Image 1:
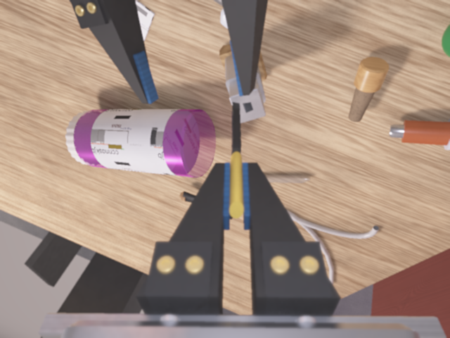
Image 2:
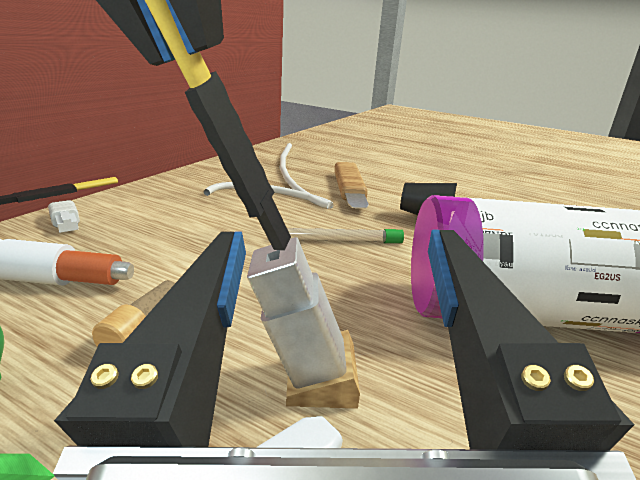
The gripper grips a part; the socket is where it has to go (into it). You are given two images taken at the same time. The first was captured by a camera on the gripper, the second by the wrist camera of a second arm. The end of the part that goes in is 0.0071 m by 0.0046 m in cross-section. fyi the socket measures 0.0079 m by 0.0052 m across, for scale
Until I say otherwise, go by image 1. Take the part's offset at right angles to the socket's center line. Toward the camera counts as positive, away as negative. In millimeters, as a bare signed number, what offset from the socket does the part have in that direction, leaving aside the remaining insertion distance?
5
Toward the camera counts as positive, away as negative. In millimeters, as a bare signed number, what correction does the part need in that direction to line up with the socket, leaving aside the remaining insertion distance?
-5
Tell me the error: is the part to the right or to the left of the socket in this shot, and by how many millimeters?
To the left, 8 millimeters
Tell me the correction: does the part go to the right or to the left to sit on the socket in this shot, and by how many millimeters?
To the right, 8 millimeters
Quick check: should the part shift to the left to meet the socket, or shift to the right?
It should shift to the right.
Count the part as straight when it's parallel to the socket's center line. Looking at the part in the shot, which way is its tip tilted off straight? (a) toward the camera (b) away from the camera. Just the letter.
b
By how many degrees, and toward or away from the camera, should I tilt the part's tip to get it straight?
10 degrees, toward the camera.
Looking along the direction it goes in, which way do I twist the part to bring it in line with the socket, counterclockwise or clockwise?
Twist it 21° counterclockwise.
